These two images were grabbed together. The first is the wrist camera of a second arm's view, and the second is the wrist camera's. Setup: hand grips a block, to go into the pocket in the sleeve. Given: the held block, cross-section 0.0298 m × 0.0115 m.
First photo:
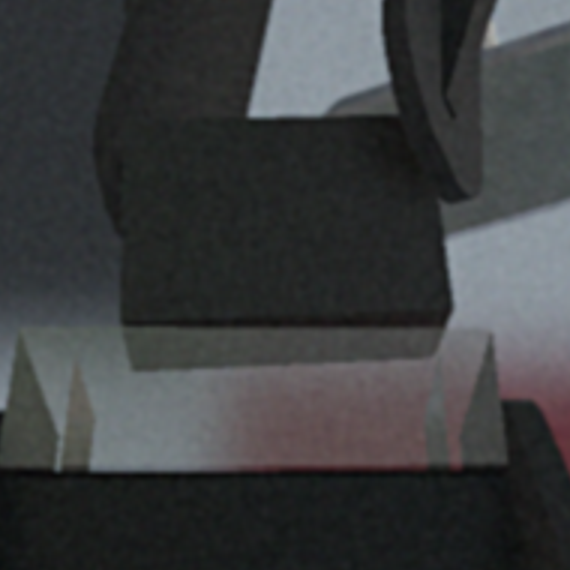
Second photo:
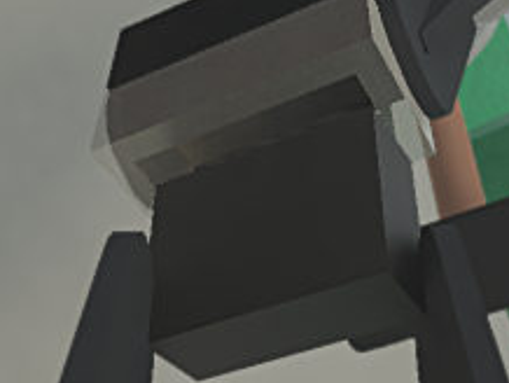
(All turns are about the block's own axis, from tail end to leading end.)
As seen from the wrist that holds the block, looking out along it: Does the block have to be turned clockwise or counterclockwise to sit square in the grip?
Clockwise
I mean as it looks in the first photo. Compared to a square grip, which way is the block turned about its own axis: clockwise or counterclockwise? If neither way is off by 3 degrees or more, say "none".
Clockwise
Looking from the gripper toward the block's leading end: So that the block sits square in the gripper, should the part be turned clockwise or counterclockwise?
Clockwise
